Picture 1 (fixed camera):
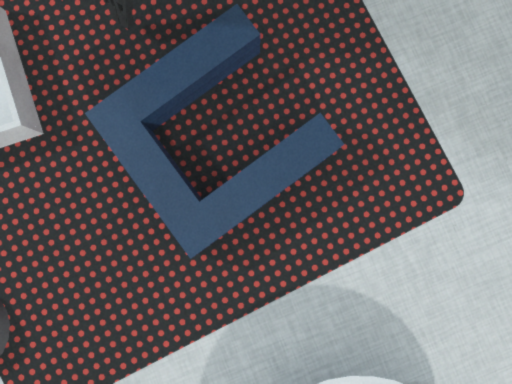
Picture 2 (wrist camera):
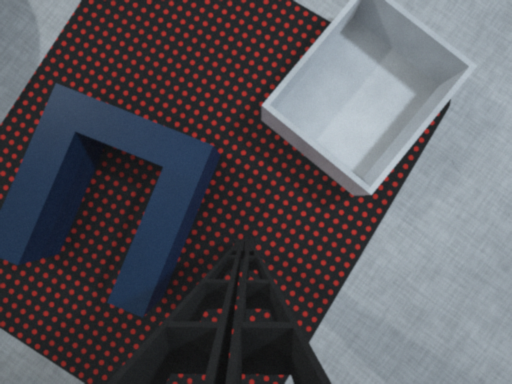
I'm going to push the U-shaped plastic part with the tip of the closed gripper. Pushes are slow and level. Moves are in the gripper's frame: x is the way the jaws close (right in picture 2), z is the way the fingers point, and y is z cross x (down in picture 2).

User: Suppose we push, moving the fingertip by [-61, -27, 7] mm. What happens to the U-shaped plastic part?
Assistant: It slides along with almost no turn.

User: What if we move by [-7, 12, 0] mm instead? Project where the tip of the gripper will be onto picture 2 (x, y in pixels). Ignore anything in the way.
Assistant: [236, 257]
